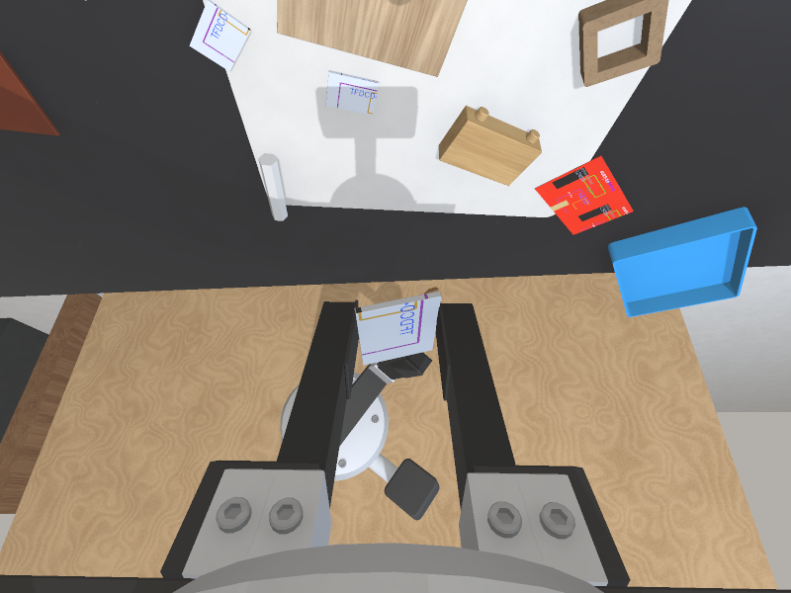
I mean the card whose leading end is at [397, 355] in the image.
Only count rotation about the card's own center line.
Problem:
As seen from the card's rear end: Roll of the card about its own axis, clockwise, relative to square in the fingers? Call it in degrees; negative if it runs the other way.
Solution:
-15

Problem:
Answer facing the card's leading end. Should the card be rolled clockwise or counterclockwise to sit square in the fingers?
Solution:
Counterclockwise

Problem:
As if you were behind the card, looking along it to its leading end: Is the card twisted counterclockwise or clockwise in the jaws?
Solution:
Counterclockwise
